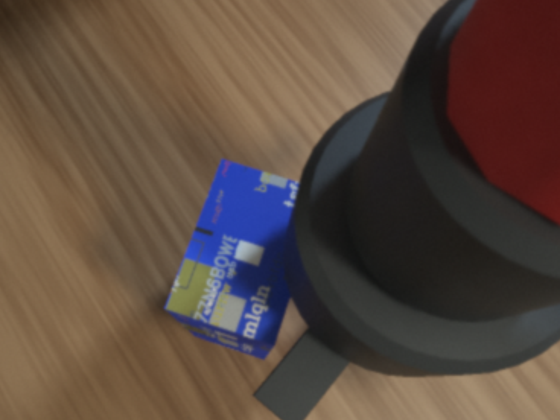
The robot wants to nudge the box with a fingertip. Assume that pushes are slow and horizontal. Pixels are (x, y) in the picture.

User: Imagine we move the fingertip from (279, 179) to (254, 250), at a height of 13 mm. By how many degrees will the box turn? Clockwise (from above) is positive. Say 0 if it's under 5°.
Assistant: 0
